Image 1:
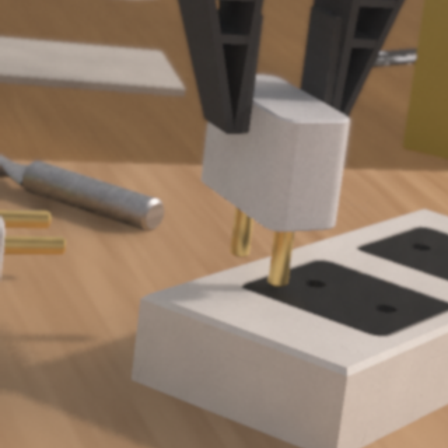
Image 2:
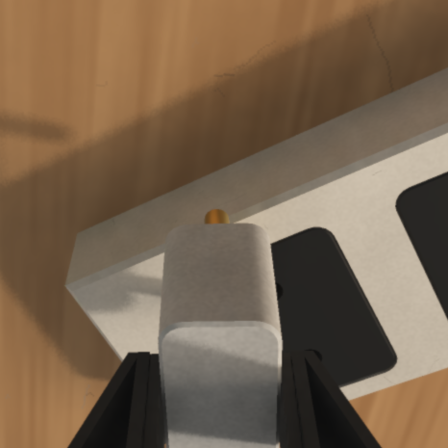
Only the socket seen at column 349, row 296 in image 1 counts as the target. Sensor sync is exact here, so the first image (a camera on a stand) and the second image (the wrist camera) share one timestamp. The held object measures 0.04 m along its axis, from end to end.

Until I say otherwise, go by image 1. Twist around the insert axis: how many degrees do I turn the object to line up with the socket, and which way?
25.6°, counterclockwise
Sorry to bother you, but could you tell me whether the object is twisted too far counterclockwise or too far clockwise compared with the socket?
Clockwise
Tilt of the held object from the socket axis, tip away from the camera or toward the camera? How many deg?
0.0 degrees
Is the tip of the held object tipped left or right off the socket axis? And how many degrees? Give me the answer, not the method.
0.0 degrees
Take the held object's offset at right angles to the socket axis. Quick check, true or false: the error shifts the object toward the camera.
False
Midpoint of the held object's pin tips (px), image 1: (258, 269)
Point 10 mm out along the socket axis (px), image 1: (355, 253)
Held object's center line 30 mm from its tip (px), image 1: (274, 140)
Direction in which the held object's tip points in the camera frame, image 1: [-0.18, 0.95, 0.25]
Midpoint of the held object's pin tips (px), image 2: (217, 260)
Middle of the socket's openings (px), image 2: (290, 326)
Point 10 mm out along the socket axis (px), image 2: (295, 361)
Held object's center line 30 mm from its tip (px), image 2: (220, 375)
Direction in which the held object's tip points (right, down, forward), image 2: [0.06, -0.53, 0.85]
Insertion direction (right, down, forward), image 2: [0.06, -0.53, 0.85]
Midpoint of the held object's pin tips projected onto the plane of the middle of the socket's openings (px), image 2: (217, 257)
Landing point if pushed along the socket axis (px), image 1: (257, 273)
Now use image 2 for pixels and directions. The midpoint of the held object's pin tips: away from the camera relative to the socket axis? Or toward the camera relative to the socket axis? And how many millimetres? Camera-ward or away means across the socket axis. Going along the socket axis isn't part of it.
Toward, 18 mm
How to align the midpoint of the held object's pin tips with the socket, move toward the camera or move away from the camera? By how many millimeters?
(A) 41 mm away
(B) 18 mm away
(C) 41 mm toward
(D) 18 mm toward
B
